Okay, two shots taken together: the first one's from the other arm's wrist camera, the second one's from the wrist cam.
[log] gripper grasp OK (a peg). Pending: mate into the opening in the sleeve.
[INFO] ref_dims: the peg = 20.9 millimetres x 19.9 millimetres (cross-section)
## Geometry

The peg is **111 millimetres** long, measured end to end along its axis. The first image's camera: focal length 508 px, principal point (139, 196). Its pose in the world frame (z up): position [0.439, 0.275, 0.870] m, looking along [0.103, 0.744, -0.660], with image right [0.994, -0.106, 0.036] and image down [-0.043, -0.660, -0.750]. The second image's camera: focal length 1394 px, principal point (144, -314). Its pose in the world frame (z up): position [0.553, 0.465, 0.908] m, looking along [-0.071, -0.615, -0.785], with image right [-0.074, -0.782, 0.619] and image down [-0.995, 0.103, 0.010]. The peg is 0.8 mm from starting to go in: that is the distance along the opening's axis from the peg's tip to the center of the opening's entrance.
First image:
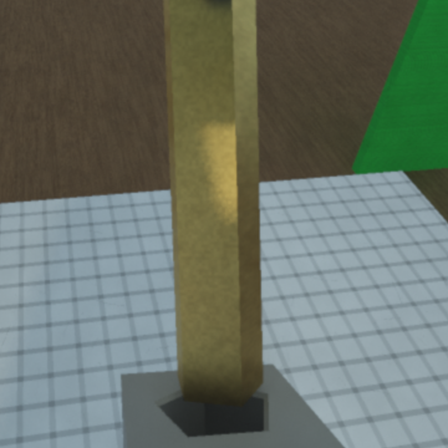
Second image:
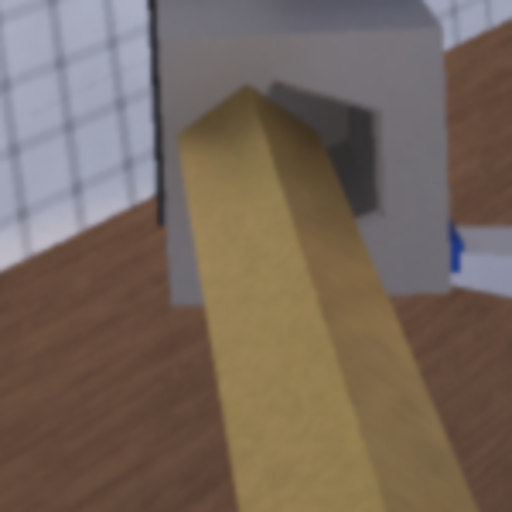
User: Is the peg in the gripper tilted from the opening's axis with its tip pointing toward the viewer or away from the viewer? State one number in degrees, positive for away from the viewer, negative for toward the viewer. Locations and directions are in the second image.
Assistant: -1
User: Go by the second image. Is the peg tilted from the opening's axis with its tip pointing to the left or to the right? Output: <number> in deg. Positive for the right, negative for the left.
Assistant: -2
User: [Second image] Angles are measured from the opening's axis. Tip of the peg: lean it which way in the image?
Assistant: Right
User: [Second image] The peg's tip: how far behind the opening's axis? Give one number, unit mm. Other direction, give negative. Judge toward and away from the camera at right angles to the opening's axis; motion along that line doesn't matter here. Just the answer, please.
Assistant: -4.3
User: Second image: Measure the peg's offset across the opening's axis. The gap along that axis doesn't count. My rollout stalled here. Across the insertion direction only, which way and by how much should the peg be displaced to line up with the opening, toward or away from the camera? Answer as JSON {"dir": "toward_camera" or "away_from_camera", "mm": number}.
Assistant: {"dir": "away_from_camera", "mm": 4.3}
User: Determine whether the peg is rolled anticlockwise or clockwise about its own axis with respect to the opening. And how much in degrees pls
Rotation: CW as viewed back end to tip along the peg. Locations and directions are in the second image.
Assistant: 20° clockwise
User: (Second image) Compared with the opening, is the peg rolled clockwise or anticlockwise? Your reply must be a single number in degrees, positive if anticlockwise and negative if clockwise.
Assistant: -20
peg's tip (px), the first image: (217, 385)
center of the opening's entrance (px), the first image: (215, 406)
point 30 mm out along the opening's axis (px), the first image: (211, 273)
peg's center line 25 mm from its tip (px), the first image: (214, 283)
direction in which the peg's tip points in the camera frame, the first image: [0.04, 0.99, 0.10]
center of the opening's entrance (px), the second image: (306, 167)
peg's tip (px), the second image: (247, 155)
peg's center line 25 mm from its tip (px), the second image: (269, 235)
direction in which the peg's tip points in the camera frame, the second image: [-0.04, -0.08, 1.00]
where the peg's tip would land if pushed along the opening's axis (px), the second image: (246, 153)
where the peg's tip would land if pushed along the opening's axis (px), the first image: (217, 388)
